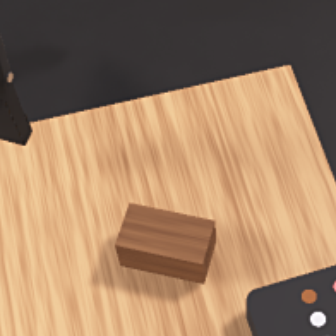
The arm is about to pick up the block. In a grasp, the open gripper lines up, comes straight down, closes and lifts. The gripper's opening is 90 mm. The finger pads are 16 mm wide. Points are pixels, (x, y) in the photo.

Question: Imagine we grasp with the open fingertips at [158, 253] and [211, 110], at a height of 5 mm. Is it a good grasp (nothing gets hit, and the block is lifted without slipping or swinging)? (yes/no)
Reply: no
